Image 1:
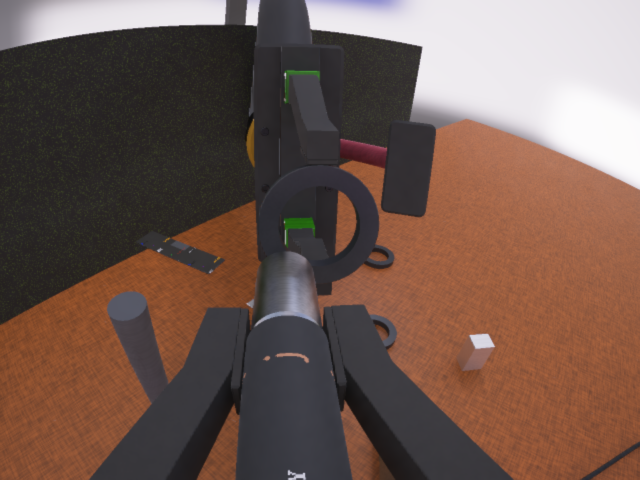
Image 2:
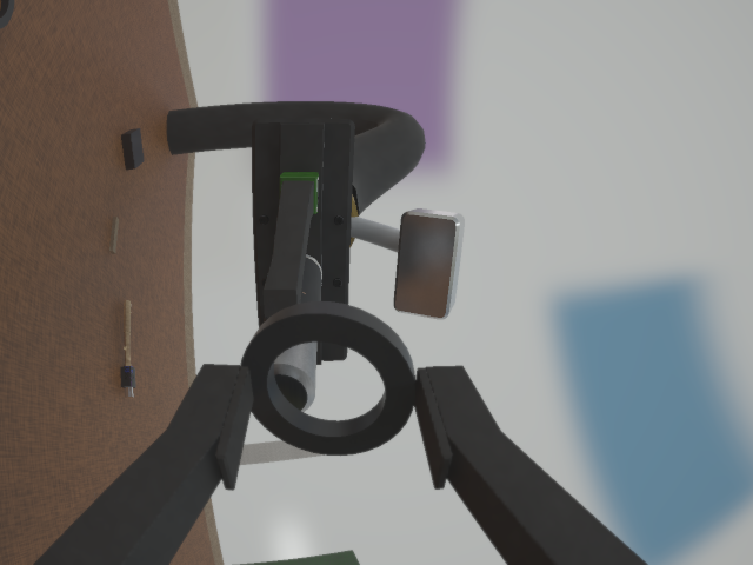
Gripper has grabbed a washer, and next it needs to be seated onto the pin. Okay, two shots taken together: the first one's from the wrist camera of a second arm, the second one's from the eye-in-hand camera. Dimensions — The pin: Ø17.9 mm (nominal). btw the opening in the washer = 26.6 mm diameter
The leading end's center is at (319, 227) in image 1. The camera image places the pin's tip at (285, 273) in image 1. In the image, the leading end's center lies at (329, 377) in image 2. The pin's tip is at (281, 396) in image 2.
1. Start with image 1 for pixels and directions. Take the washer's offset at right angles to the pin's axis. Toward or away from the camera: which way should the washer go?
Away from the camera

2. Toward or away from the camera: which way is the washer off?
Toward the camera

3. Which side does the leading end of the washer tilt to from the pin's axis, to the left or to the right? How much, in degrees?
2° right

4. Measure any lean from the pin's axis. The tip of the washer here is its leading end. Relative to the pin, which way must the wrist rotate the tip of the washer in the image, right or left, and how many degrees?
Left, 2 degrees

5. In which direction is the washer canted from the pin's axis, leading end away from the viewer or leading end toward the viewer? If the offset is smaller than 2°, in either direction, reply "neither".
toward

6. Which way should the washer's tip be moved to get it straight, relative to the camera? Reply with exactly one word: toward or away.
away

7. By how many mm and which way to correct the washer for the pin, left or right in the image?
12.5 mm left
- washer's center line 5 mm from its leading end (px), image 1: (317, 223)
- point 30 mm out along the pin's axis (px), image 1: (284, 234)
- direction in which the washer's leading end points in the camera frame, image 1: [0.12, 0.28, -0.95]
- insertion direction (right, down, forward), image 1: [0.10, 0.43, -0.90]
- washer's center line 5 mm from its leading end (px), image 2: (325, 390)
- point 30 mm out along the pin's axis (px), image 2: (270, 482)
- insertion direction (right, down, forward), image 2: [-0.11, -0.38, 0.92]
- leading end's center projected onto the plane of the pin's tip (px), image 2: (328, 360)
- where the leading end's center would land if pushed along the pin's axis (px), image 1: (321, 237)

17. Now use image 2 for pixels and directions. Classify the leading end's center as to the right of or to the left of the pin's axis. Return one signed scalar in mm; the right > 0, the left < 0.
11.4

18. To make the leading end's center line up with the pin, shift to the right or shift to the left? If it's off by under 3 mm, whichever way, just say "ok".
left
